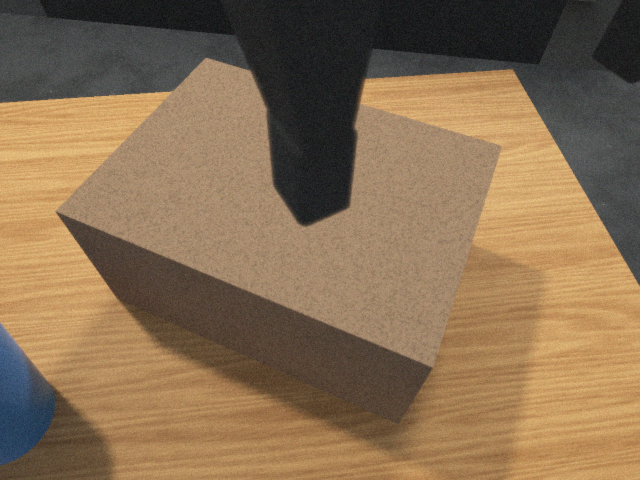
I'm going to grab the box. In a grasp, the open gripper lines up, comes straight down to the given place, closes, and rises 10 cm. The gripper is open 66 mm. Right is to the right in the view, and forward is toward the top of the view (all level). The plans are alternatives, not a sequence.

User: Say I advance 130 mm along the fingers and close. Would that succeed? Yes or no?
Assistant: No

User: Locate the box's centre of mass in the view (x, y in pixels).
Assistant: [295, 227]

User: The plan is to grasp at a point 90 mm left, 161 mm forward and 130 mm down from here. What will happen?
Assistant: It slips out as the fingers close.

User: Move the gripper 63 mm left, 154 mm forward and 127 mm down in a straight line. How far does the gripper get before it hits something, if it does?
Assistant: About 181 mm
